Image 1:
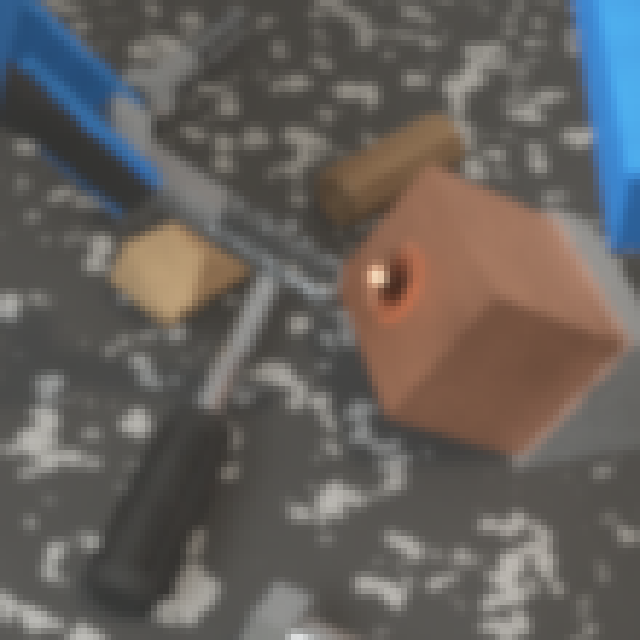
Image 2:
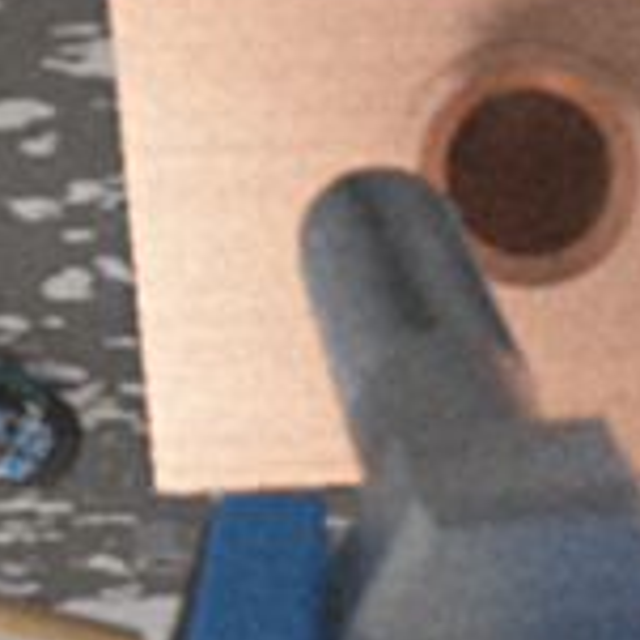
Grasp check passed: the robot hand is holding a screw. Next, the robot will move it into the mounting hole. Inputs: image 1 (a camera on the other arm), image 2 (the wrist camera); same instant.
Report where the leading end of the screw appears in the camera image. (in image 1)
[328, 283]
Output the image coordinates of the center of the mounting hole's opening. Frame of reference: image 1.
[388, 280]
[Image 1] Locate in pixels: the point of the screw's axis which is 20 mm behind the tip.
[261, 241]
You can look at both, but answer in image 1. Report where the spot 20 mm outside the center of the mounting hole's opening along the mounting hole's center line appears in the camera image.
[323, 255]
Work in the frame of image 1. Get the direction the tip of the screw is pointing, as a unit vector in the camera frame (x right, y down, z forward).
[0.75, 0.56, 0.35]
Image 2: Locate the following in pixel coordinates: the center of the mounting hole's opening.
[528, 179]
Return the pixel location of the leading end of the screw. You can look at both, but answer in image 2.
[377, 242]
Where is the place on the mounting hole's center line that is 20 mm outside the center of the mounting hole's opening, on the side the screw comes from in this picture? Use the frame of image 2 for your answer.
[526, 238]
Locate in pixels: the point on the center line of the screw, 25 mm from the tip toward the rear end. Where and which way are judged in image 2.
[425, 370]
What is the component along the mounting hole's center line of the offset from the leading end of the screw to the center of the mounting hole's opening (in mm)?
21.1
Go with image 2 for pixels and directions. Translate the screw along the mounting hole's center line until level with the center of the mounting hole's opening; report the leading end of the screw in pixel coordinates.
[392, 178]
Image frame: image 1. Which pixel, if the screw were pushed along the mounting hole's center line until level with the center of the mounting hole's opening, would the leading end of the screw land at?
[399, 309]
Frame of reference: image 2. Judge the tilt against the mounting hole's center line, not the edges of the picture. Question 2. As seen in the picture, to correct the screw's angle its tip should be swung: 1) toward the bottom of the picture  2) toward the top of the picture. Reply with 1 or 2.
1
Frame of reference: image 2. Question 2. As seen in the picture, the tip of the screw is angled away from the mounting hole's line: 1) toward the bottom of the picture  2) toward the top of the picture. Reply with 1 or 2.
2
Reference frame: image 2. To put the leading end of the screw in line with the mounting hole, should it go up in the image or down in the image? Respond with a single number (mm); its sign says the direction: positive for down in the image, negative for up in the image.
0.1
